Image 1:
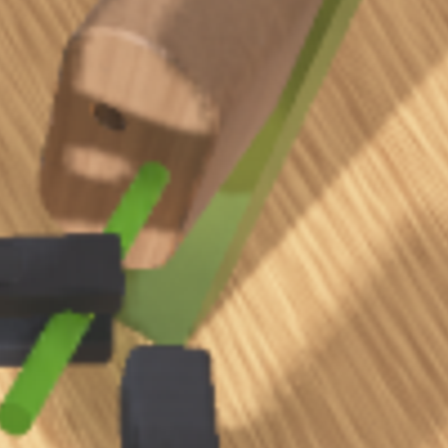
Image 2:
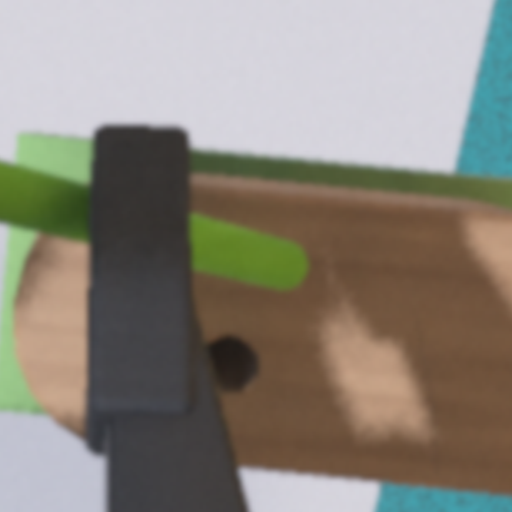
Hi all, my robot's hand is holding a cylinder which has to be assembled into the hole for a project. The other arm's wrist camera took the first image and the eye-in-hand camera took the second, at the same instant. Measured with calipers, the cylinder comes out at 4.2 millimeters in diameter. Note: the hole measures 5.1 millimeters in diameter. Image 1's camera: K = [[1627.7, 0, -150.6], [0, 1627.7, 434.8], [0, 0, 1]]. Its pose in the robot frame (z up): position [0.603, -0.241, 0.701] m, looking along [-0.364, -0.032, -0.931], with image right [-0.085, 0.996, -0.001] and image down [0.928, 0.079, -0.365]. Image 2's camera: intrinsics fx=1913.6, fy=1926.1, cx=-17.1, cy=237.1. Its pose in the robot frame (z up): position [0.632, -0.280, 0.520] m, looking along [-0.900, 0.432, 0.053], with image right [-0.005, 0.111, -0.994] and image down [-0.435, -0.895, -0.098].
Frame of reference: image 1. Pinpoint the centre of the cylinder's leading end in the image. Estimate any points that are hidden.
[153, 176]

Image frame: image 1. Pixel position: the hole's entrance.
[109, 117]

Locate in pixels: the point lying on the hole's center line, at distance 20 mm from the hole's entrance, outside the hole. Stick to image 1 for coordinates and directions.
[32, 222]

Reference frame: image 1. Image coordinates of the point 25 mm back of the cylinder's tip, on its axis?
[109, 252]

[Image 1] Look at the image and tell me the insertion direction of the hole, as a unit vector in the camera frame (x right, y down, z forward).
[0.57, -0.77, 0.30]

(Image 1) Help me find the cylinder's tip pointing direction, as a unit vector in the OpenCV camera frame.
[0.37, -0.51, 0.78]

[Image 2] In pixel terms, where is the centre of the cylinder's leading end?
[284, 265]

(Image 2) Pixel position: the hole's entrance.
[228, 364]

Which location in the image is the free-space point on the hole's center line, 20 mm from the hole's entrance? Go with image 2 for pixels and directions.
[245, 399]

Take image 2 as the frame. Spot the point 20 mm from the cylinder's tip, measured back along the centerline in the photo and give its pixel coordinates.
[169, 235]

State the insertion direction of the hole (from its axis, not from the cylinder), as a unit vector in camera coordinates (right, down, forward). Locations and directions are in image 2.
[0.06, -0.07, 1.00]

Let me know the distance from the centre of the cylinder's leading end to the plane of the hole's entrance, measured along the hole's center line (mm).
2.3 mm

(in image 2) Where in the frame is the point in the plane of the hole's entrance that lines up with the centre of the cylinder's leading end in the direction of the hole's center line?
[282, 263]

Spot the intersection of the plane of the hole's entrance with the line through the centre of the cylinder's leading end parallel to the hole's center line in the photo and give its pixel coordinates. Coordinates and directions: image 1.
[161, 164]

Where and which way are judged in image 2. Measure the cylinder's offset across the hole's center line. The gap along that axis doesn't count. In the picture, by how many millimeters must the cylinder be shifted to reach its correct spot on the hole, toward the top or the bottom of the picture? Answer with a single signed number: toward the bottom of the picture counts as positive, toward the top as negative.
+8.8 mm

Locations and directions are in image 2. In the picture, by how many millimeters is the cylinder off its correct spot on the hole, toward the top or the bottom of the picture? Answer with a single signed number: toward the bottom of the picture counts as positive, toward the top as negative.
-8.8 mm

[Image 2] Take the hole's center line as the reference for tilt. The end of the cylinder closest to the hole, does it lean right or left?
It leans right.

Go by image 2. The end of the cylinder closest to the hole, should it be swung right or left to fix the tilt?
It should be swung left.

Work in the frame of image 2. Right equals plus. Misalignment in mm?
4.6 mm

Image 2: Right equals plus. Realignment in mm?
-4.6 mm

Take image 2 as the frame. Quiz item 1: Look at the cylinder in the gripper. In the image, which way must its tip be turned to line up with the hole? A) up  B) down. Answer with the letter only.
A

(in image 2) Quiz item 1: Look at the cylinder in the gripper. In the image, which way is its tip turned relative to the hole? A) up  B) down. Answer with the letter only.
B
